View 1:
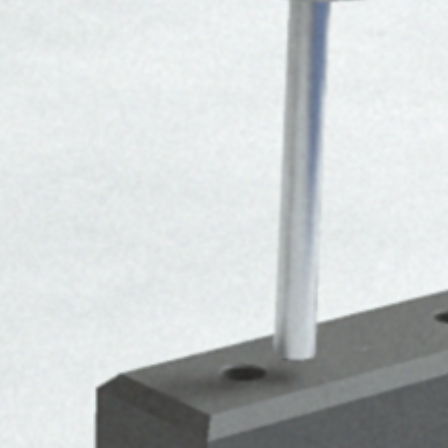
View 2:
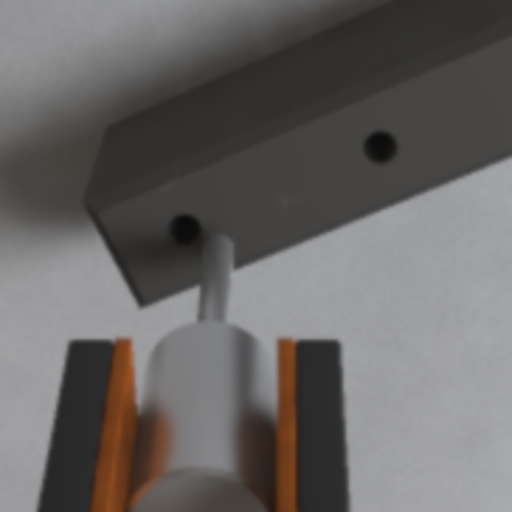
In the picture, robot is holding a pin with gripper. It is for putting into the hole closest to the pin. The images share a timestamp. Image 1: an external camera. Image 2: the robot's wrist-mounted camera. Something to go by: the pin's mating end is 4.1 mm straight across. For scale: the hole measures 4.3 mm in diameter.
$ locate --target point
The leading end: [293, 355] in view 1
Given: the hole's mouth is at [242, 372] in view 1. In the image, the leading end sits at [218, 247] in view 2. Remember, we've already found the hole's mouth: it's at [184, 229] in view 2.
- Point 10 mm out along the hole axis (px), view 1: [245, 274]
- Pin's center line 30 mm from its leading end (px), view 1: [307, 54]
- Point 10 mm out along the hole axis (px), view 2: [179, 260]
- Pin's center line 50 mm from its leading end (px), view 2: [206, 439]
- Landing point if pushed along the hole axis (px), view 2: [219, 241]
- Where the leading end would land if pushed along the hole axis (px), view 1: [293, 374]

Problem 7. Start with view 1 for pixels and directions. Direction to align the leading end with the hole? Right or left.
Left

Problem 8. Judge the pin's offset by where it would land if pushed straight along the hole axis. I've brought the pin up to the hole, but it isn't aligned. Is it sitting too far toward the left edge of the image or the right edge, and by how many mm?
The right edge, 4.9 mm

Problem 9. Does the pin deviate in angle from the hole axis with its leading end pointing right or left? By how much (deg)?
Left, 1°
